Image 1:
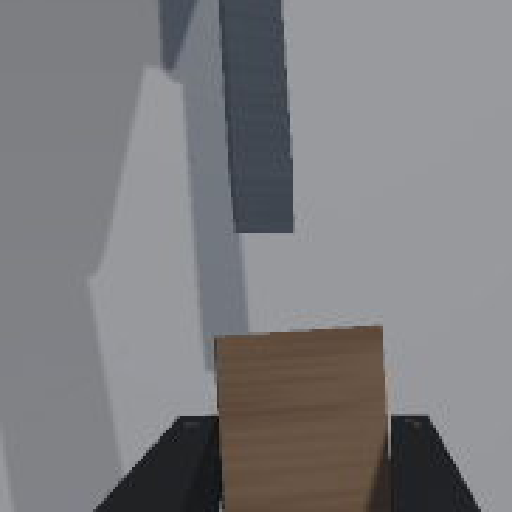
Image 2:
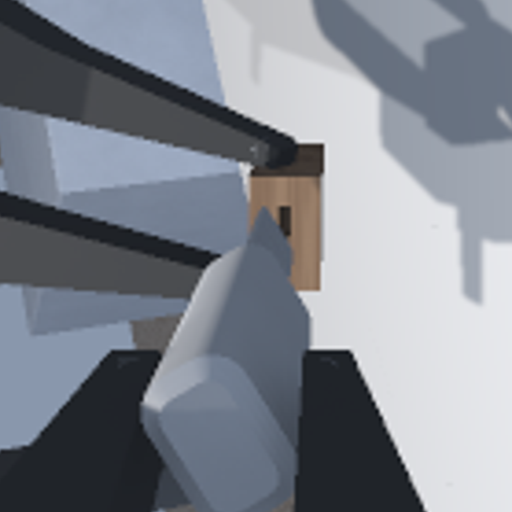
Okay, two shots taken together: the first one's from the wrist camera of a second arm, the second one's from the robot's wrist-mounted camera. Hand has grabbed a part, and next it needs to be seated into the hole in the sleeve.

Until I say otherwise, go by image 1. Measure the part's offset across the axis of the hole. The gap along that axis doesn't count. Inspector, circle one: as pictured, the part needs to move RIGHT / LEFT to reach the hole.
Right
